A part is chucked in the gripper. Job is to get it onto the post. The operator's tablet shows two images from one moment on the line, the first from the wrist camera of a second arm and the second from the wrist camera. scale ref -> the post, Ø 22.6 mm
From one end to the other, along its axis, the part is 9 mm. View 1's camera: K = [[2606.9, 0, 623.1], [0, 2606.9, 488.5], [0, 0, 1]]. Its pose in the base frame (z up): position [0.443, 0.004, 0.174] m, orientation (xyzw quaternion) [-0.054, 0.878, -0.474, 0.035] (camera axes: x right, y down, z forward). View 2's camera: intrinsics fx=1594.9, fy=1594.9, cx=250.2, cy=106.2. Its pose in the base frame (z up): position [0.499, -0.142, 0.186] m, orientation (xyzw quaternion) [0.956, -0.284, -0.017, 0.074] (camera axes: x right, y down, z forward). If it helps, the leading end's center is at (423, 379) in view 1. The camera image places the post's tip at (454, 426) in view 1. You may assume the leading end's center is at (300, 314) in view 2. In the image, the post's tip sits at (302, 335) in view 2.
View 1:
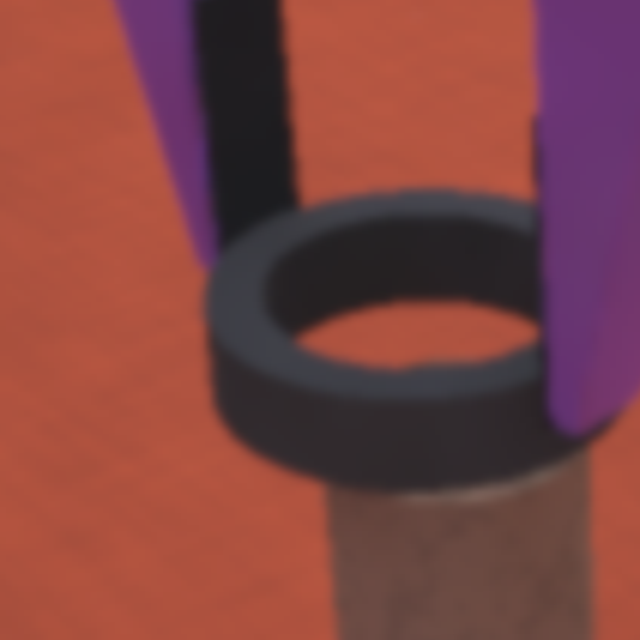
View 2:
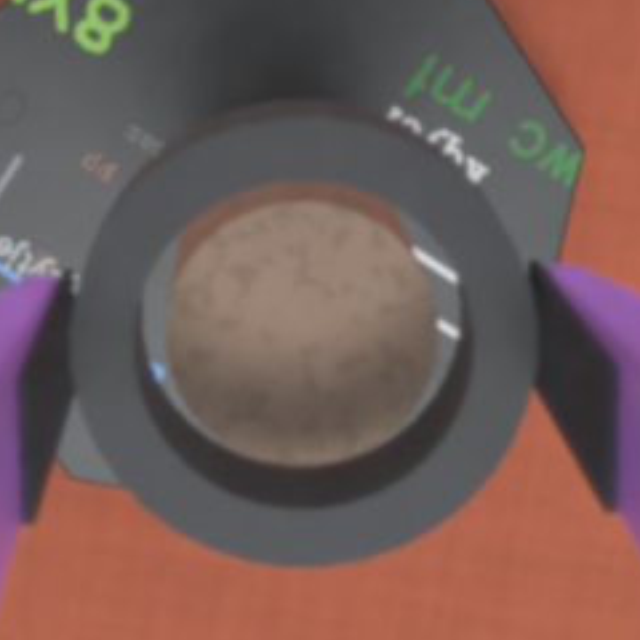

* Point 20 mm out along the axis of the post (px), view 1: (443, 211)
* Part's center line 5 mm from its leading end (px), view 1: (420, 326)
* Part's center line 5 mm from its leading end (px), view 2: (302, 333)
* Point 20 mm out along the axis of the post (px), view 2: (313, 419)
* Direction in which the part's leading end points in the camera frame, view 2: [0.01, -0.16, 0.99]
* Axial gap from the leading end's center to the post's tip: 6.4 mm
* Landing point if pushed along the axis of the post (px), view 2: (297, 292)
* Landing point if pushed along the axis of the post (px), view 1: (427, 446)

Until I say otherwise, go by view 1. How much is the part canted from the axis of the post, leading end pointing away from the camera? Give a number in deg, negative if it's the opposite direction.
0

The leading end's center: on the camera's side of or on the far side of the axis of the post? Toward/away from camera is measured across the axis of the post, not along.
Camera's side

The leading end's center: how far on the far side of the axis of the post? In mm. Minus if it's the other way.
-2.9

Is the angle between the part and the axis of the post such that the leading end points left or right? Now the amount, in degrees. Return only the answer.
1° left

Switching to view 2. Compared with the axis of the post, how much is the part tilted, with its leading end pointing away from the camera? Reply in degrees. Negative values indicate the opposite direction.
0

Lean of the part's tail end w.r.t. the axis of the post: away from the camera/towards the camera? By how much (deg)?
0°
